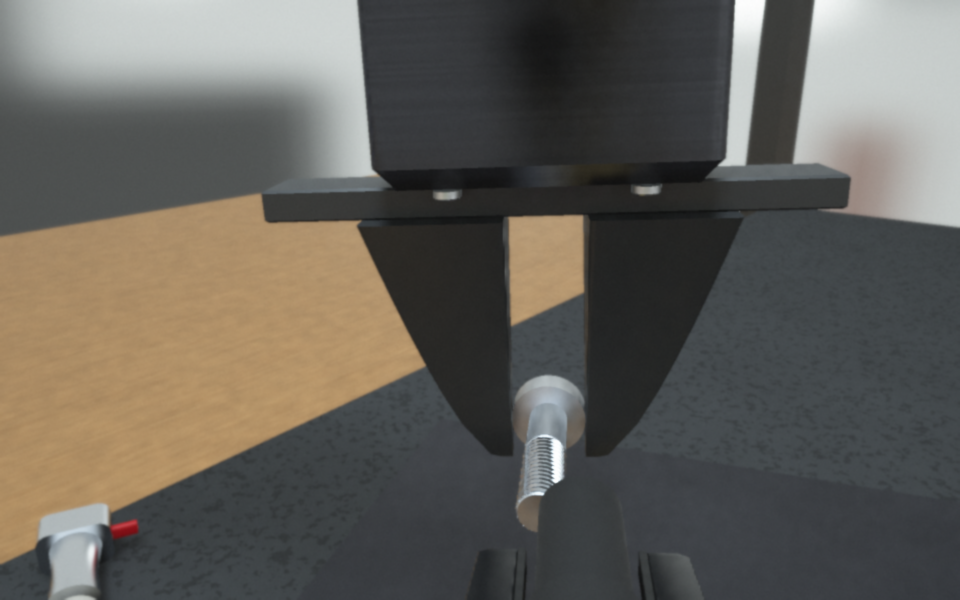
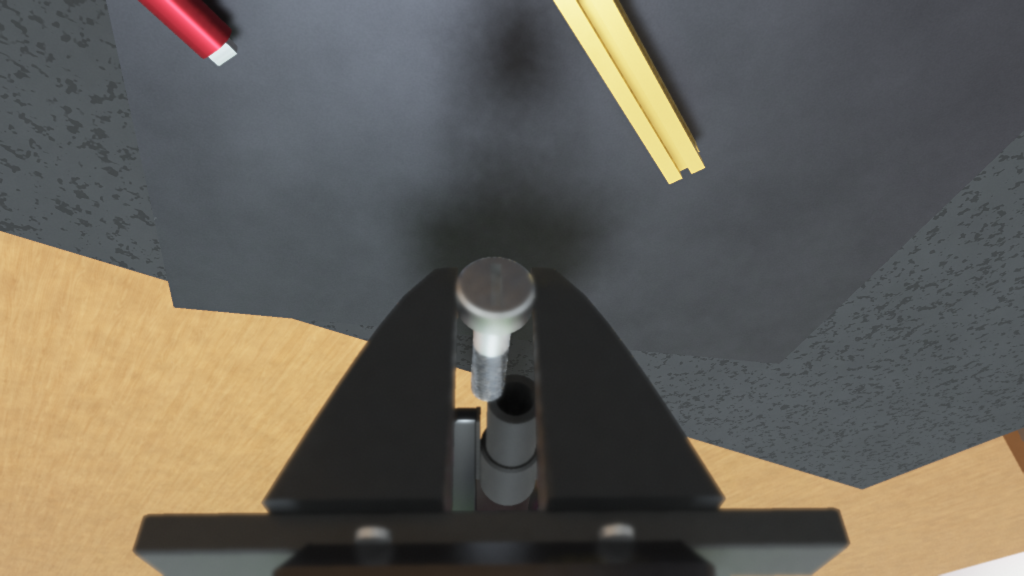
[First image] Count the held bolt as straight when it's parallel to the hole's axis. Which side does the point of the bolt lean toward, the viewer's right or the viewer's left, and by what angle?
The viewer's left, 1.7°
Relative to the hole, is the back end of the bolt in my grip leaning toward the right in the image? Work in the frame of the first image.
Yes
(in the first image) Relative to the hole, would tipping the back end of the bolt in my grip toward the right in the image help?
No
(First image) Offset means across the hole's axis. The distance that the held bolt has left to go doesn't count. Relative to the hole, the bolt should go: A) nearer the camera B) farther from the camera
A
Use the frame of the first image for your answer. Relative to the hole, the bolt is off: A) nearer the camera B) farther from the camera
B
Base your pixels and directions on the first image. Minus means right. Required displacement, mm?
-6.6 mm
